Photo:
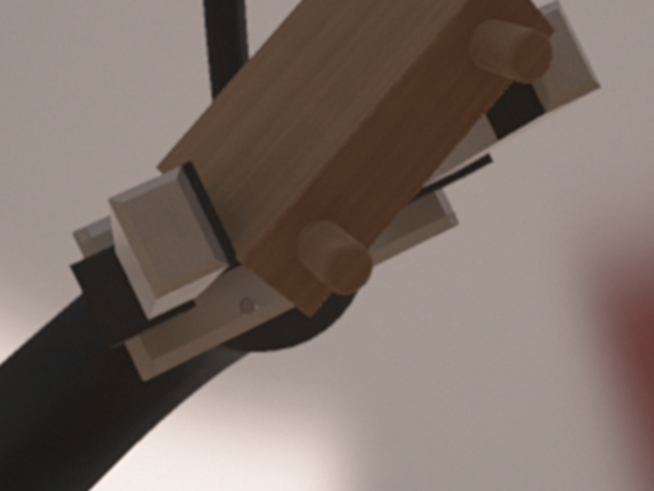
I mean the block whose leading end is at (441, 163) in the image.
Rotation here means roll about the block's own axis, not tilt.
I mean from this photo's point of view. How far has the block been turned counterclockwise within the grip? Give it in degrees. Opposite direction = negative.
+26
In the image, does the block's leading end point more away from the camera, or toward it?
toward
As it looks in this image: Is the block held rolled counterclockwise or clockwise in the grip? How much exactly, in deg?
counterclockwise, 26°
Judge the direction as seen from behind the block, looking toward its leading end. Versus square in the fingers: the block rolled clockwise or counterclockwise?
clockwise
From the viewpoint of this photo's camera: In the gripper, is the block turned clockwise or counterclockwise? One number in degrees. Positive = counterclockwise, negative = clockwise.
+26
